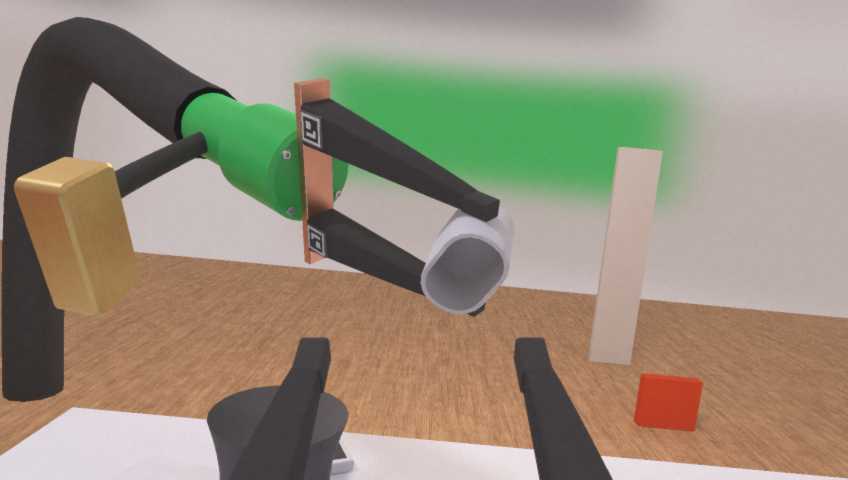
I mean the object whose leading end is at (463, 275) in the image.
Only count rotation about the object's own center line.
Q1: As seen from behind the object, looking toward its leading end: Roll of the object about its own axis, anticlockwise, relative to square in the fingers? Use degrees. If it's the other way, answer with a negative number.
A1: 29
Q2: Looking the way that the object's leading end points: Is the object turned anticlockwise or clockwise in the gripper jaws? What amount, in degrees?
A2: Anticlockwise, 29°
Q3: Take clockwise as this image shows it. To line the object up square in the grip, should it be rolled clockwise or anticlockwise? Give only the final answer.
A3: Anticlockwise
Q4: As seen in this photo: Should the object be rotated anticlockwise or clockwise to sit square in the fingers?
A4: Anticlockwise
